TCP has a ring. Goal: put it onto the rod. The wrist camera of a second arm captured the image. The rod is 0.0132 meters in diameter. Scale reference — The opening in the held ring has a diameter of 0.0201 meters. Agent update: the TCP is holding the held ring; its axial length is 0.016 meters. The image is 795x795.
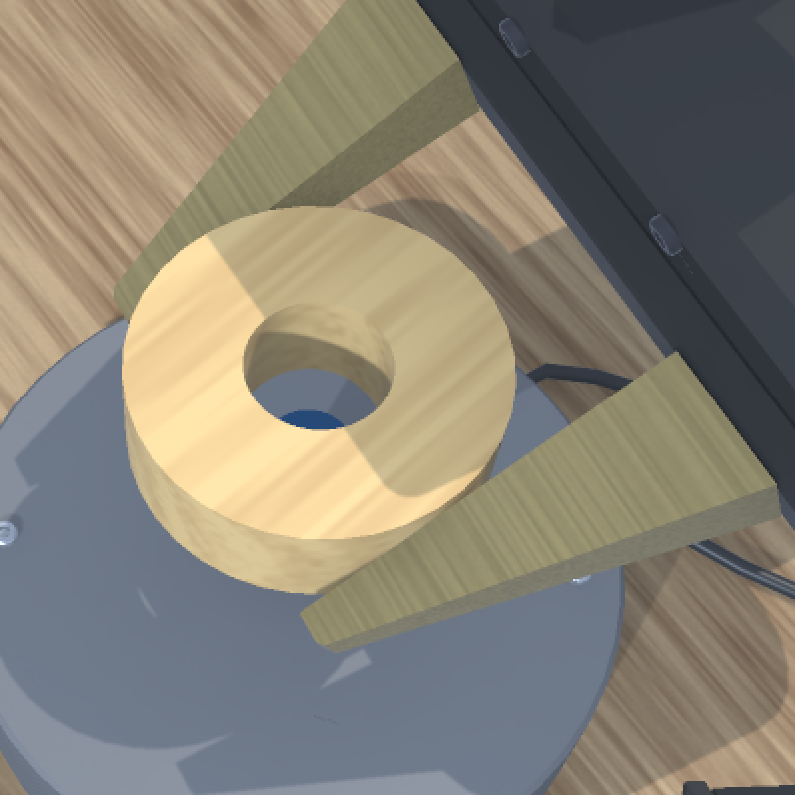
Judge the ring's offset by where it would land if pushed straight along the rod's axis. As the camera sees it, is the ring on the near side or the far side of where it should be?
the far side

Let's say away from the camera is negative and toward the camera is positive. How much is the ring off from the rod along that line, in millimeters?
-1 mm
